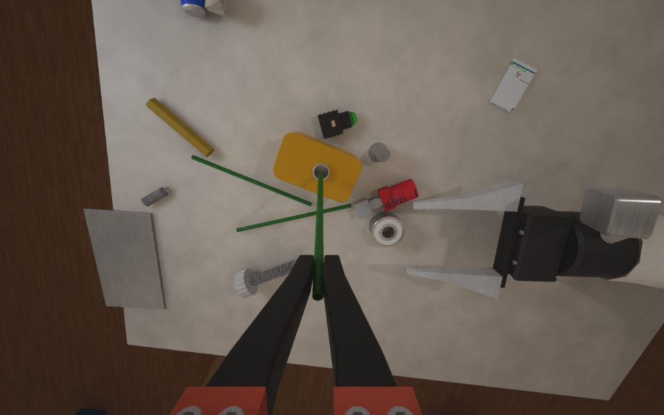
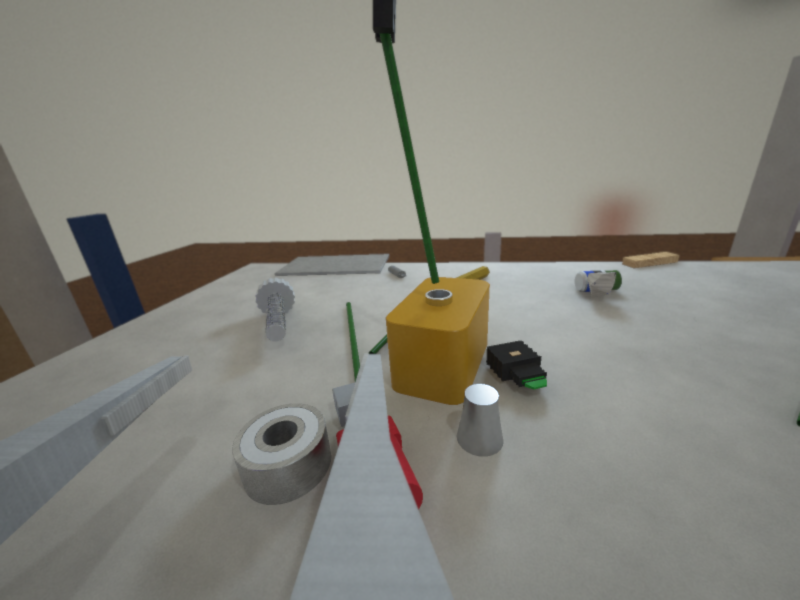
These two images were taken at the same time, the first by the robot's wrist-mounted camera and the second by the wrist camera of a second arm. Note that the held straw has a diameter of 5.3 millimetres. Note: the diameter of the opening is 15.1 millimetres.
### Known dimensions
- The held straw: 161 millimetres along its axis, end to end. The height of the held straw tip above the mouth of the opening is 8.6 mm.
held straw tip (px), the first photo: (320, 175)
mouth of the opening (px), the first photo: (321, 172)
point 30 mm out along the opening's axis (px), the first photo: (320, 177)
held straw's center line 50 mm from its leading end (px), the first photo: (320, 195)
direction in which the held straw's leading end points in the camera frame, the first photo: [-0.03, -0.46, 0.89]
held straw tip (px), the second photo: (435, 282)
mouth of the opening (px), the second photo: (438, 293)
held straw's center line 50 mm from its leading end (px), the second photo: (420, 207)
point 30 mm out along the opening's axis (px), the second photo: (437, 250)
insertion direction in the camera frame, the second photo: [0.06, 0.92, 0.38]
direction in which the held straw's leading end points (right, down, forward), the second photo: [0.23, 0.89, 0.39]
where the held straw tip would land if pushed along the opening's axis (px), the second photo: (435, 294)
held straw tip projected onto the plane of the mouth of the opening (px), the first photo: (321, 174)
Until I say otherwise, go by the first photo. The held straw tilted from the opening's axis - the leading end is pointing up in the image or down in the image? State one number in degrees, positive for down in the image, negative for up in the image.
-9.6
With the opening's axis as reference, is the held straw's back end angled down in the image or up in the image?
down
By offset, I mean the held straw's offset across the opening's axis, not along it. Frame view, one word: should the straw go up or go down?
up
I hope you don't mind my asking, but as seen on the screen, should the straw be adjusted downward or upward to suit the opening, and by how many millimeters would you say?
Upward, 1.9 mm
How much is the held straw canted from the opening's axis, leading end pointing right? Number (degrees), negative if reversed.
-1.1
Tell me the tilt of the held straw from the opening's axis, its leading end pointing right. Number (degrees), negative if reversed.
-1.1
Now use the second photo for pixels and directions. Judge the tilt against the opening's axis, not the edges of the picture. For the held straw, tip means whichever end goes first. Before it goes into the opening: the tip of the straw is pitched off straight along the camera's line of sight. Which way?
Away from the lens
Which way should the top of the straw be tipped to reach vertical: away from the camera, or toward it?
away
